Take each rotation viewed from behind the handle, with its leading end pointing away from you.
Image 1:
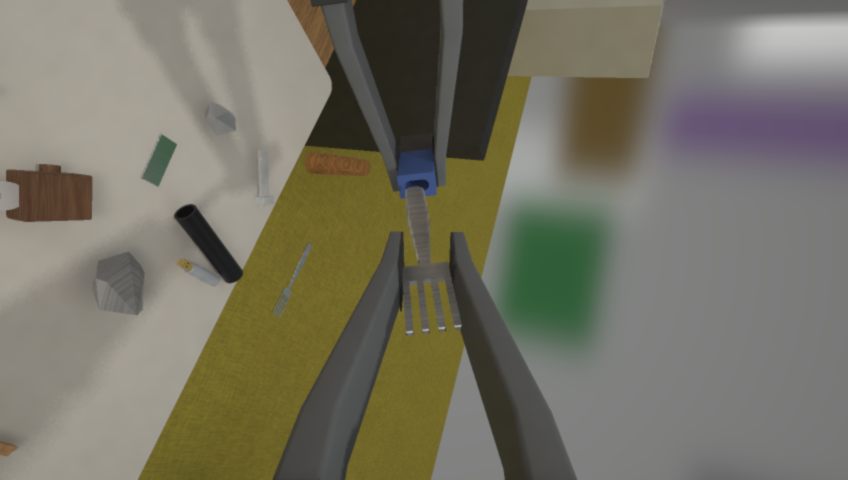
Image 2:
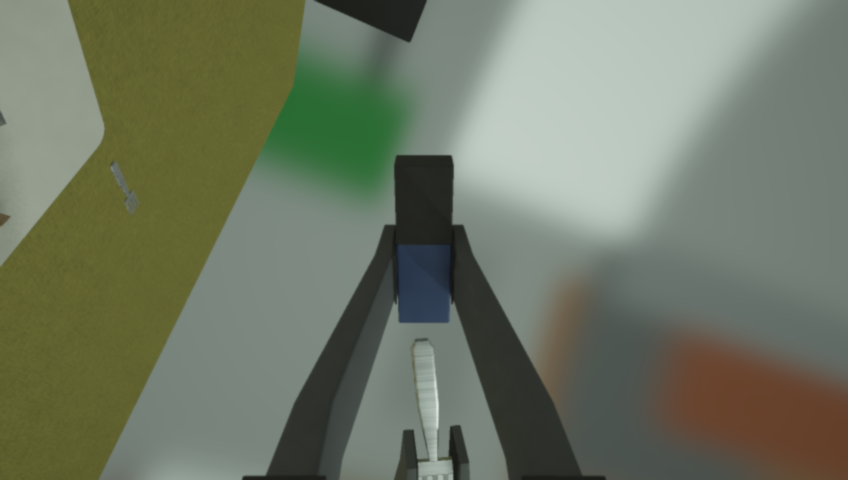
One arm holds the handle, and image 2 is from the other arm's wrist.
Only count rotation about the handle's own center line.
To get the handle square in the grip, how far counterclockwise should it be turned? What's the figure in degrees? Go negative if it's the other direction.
-5

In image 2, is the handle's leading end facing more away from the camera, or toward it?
Toward
